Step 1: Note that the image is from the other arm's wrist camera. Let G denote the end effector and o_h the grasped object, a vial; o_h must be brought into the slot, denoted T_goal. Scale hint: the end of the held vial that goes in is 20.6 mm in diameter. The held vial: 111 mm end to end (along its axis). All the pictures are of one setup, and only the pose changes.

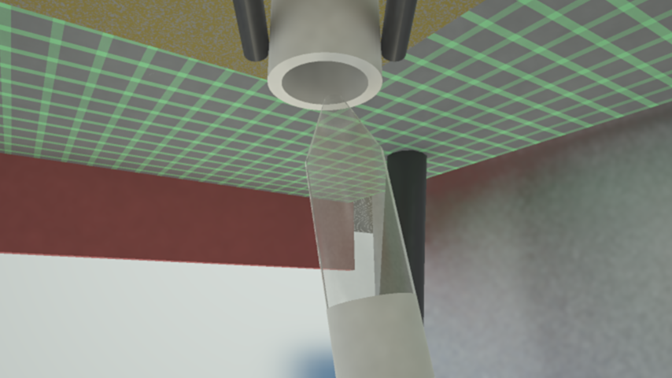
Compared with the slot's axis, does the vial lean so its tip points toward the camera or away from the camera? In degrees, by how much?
Away, 5°
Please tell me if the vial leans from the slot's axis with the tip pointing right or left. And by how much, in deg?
Left, 9°
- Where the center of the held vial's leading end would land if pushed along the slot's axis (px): (333,93)

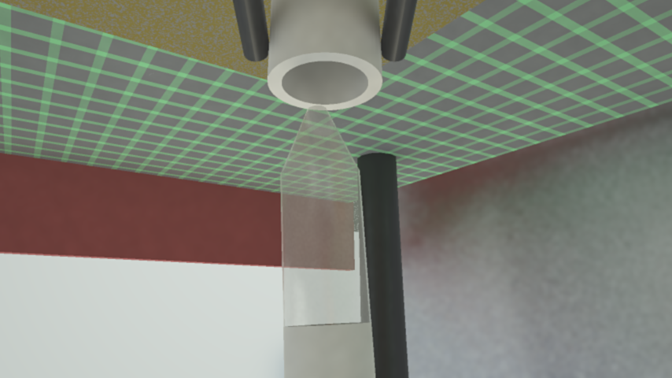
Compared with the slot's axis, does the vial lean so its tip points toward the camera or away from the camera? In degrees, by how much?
Toward, 1°
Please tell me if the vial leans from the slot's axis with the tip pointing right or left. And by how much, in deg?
Left, 3°
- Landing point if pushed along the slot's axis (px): (317,91)

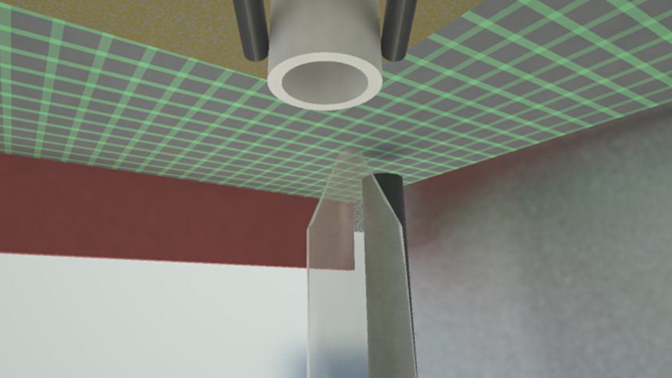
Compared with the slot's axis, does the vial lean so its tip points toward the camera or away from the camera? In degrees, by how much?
Away, 6°
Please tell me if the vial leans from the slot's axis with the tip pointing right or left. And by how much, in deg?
Left, 1°
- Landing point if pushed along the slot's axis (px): (348,67)

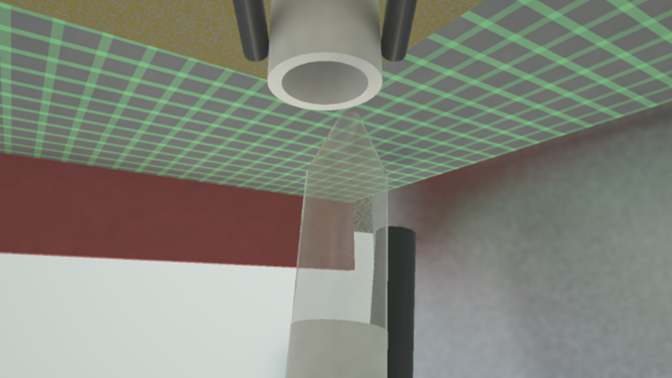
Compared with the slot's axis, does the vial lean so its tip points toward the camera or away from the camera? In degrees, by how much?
Away, 10°
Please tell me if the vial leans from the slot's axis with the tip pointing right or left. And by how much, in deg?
Right, 4°
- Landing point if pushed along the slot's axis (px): (349,92)

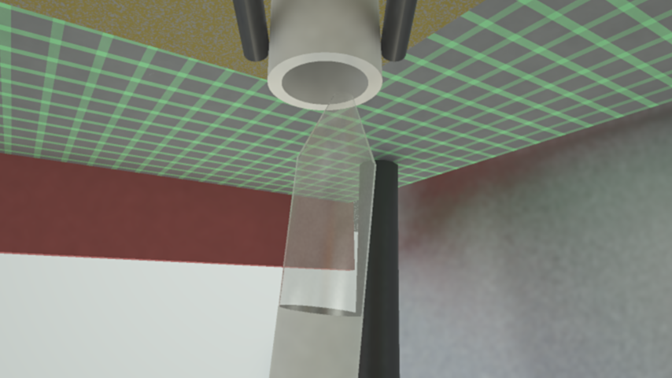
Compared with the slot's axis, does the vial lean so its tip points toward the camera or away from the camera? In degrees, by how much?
Toward, 6°
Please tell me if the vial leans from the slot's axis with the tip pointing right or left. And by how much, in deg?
Right, 6°
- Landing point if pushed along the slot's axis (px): (343,86)

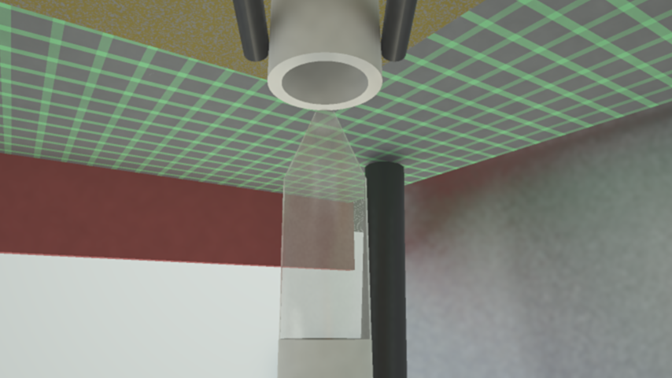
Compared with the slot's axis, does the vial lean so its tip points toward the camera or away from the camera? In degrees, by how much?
0°
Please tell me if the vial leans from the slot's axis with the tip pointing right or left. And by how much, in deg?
0°
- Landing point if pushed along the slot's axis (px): (324,84)

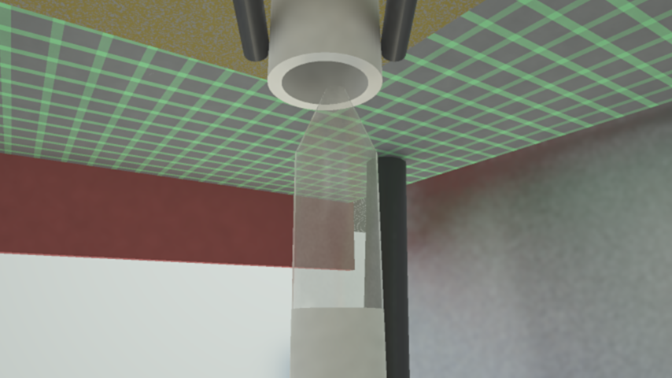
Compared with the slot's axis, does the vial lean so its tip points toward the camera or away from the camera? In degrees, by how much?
0°
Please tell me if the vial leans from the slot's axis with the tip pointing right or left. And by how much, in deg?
0°
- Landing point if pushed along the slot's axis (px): (335,82)

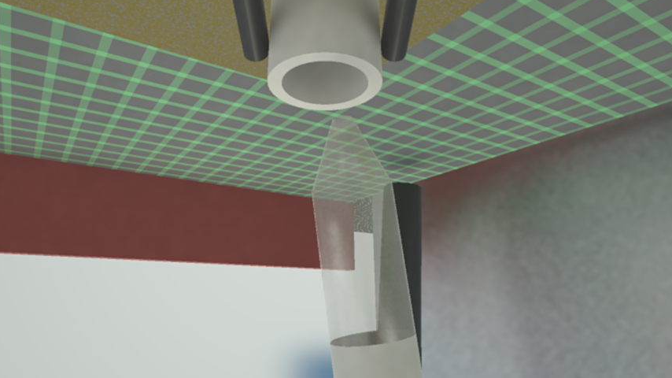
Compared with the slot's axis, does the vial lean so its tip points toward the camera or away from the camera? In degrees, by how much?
Toward, 7°
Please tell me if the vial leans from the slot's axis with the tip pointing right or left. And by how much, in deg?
Left, 7°
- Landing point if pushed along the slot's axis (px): (341,87)
